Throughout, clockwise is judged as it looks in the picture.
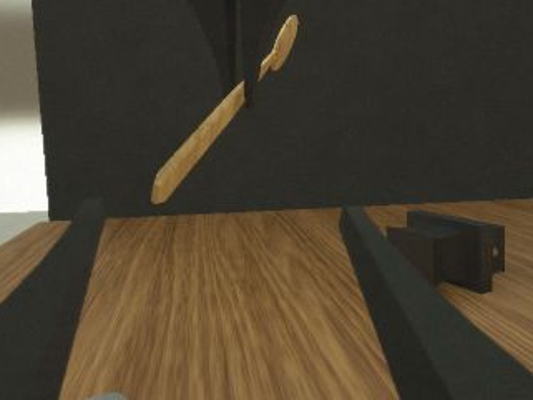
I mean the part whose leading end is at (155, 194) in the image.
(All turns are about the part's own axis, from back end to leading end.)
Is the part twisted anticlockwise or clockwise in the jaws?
Clockwise

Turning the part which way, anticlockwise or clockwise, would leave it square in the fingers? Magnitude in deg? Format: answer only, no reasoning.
Anticlockwise, 24°

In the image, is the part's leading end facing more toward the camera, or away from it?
Toward
